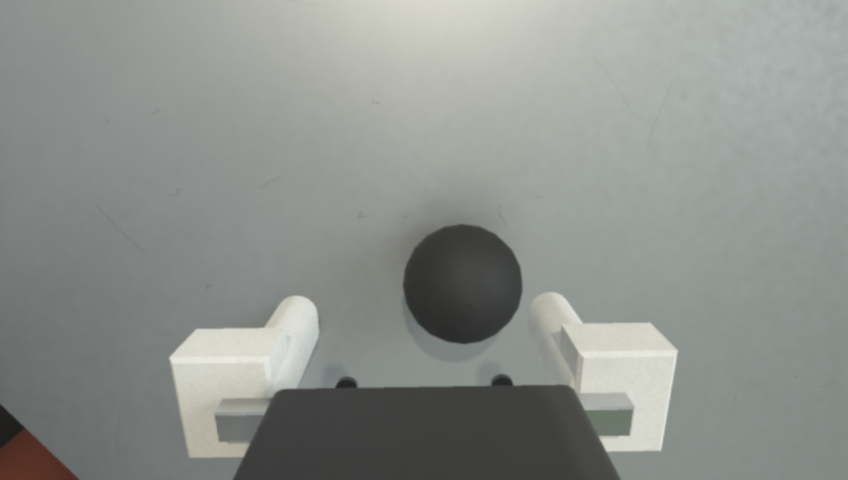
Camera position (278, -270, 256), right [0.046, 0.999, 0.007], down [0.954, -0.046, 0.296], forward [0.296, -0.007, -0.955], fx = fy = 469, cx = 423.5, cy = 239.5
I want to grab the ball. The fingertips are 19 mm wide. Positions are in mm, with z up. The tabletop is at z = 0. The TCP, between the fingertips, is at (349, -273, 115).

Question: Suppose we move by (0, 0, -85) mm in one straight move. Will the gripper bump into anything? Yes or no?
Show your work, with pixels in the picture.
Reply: Path of the gripper's tip: (423, 318) to (422, 241)
Height above the table: 115 mm to 30 mm
After 66 mm, a finger hits the ball at (502, 271).
Answer: Yes

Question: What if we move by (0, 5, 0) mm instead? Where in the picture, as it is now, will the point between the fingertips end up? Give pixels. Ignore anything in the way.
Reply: (439, 317)

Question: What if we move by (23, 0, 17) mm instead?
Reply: (427, 410)

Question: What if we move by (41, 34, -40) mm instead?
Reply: (503, 356)
